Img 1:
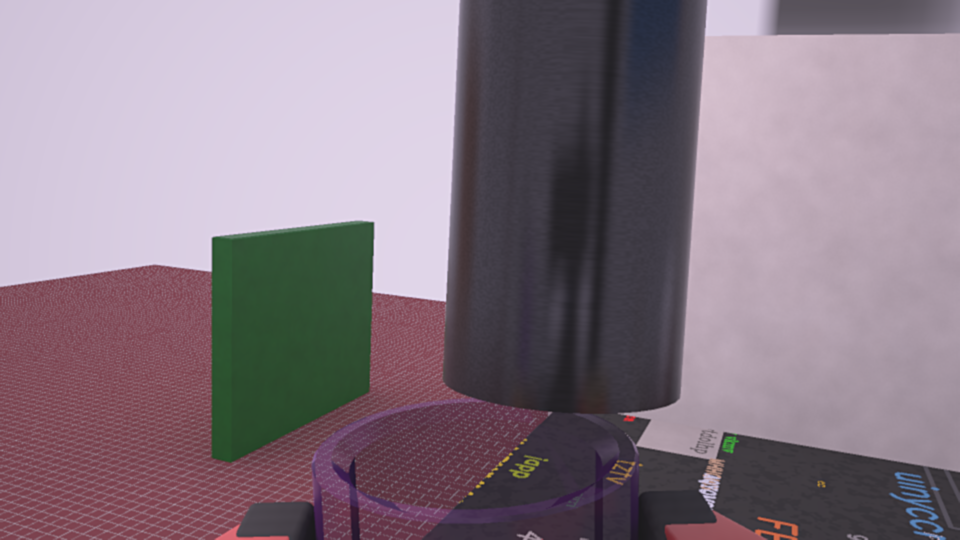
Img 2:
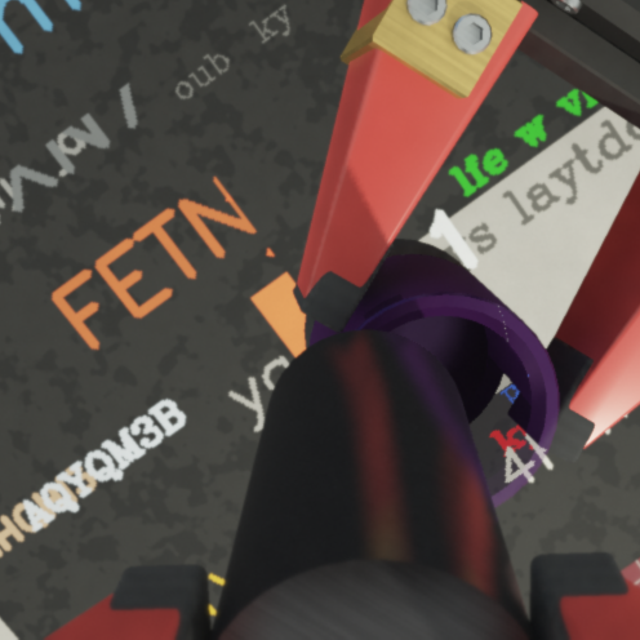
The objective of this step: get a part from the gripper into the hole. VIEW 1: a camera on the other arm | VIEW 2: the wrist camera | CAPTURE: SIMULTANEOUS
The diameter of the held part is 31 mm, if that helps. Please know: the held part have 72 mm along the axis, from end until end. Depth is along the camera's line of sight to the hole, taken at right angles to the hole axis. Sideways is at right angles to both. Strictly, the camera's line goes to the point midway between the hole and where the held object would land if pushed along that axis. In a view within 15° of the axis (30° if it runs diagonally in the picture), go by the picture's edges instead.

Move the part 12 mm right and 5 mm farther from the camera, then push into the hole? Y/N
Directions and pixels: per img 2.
No. Tilt the part's rear end 6° right, pivoting on its tip. Then make that move, and guide it straight in.

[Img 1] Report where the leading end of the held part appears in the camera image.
(559, 383)

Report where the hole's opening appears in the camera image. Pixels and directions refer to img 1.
(475, 446)

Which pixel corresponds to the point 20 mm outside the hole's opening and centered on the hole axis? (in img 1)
(471, 287)

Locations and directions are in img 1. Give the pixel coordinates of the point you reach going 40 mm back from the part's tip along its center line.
(577, 75)

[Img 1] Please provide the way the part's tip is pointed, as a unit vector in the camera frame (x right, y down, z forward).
[-0.05, 1.00, 0.08]

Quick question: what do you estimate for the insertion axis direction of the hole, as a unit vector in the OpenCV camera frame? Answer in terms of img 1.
[0.02, 0.99, 0.14]

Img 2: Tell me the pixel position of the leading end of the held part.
(365, 425)

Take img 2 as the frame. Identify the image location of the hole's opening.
(441, 411)

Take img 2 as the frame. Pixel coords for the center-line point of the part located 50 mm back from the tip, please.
(369, 590)

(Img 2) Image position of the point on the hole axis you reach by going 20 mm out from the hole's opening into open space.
(466, 456)

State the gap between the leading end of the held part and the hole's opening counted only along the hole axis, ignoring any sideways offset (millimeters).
6 mm

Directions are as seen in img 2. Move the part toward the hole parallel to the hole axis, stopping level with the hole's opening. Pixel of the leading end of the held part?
(361, 413)

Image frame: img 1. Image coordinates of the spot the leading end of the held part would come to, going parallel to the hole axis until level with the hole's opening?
(560, 425)
